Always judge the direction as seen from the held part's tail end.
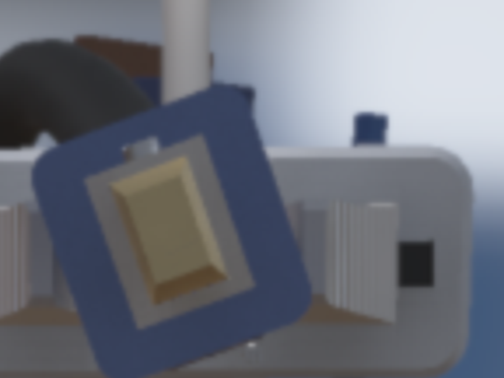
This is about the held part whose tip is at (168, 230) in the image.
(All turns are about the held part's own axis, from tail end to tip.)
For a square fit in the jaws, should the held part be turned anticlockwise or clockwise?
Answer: Anticlockwise
